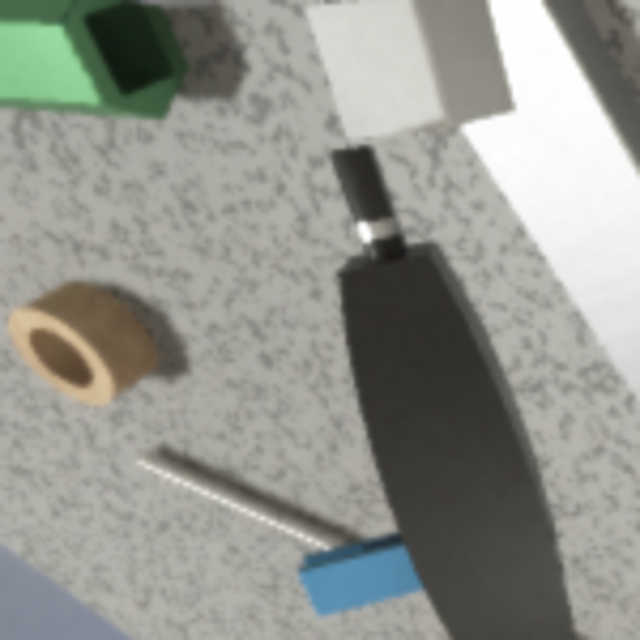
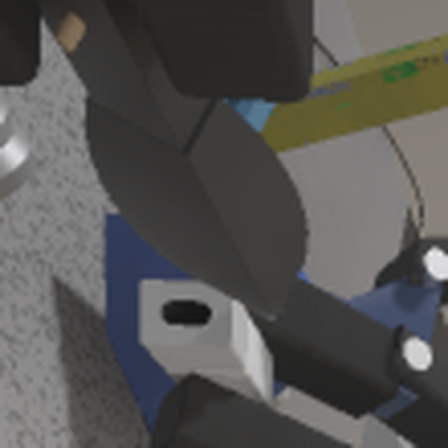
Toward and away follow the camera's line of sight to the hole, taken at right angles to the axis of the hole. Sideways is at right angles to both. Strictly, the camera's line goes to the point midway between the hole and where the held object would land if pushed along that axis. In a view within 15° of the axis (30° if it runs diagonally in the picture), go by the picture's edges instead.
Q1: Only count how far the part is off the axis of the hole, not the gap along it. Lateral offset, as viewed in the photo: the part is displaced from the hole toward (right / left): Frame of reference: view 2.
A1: Right

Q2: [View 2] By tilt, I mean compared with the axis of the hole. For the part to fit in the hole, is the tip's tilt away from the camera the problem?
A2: Yes

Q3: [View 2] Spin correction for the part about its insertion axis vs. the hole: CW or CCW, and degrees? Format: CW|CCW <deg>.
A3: CCW 27

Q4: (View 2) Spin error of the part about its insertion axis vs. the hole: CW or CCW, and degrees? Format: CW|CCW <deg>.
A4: CW 27

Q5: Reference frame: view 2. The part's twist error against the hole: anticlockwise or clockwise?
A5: The twist error is clockwise.
